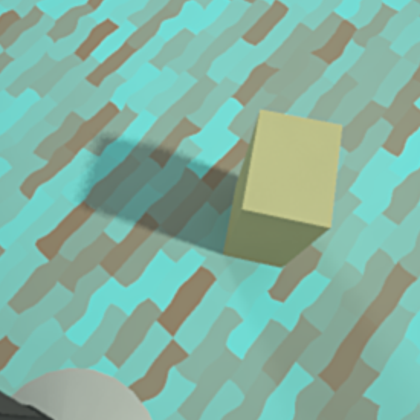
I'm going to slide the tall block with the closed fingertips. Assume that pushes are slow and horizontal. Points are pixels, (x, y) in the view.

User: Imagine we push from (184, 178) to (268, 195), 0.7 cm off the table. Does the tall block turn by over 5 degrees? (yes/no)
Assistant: yes
